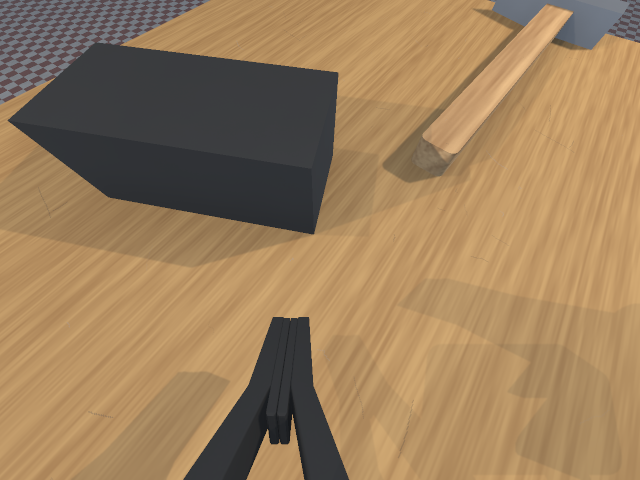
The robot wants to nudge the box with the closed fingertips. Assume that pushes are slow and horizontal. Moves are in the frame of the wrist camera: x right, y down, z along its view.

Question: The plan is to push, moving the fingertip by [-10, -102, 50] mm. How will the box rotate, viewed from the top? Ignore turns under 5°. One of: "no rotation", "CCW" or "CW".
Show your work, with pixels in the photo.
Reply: The push goes from [291, 330] to [284, 120].
In the photo, it goes mostly up.
The center of mass is at [209, 142]. Projected to the push's height, it's at [203, 130].
The push's line passes right of the center of mass.
Pushing up, right of the center of mass, turns it counterclockwise.
Answer: CCW

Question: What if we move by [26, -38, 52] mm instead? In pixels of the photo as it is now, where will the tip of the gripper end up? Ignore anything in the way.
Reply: [346, 232]
